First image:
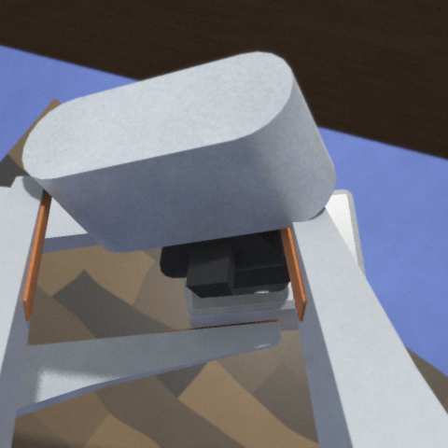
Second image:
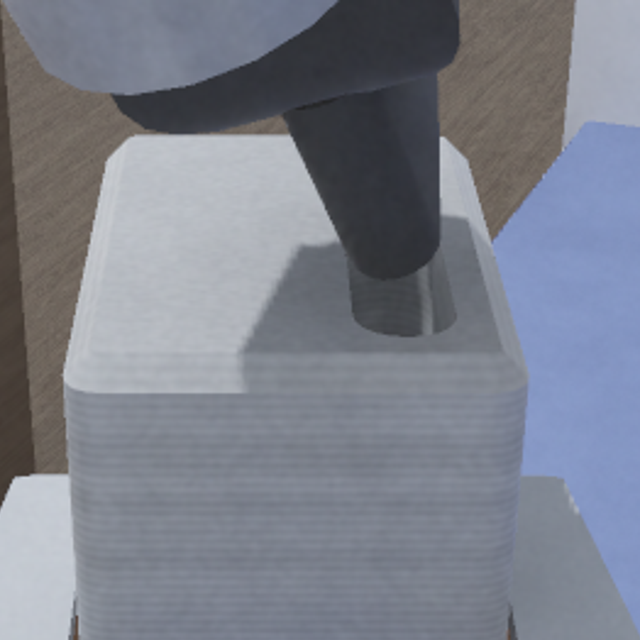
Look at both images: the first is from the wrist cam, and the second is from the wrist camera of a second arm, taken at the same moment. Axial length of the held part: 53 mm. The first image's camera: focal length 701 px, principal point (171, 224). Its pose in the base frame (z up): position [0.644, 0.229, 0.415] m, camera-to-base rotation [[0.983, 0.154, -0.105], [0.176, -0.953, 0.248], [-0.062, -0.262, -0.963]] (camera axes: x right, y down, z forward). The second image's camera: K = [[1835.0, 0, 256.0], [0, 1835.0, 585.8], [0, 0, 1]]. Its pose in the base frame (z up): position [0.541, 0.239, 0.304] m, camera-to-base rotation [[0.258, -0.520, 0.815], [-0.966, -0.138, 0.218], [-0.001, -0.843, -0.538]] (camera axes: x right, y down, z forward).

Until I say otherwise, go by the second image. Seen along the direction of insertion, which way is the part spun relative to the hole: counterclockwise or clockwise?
It's spun clockwise.

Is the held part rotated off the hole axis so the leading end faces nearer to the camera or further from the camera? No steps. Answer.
further

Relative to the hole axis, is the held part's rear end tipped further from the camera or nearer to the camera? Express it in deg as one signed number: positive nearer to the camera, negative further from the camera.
24

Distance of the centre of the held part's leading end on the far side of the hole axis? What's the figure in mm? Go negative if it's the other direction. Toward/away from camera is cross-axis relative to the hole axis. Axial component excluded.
3

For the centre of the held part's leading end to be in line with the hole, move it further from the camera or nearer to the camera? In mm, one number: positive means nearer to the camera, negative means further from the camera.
3

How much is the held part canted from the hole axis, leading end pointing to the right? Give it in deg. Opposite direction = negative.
19

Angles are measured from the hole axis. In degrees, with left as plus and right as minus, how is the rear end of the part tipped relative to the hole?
+19°

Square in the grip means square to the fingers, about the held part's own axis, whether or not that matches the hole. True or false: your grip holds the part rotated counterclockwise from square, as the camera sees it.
False

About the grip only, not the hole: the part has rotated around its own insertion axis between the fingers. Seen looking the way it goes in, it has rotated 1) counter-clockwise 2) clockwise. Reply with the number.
2

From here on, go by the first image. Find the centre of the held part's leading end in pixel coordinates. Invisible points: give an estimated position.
(258, 275)

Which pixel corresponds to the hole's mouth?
(245, 281)

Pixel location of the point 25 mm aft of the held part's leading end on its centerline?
(213, 212)

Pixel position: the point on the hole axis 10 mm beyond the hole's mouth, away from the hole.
(247, 272)

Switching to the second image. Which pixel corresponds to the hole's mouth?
(396, 269)

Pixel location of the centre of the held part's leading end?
(397, 168)

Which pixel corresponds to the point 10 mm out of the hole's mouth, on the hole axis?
(403, 109)

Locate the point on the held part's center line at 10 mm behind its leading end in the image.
(345, 43)

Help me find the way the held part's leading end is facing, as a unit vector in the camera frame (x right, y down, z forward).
[0.36, 0.54, 0.76]

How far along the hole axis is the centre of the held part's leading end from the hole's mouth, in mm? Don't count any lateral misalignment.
5 mm

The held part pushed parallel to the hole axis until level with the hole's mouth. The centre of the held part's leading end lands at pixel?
(394, 252)

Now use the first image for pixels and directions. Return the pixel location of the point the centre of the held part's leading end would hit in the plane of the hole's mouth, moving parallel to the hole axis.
(257, 279)

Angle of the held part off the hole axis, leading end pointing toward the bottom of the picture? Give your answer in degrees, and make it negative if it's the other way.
19

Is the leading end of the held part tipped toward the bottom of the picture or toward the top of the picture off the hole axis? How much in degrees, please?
19 deg down

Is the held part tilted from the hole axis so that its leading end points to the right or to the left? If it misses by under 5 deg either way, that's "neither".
right
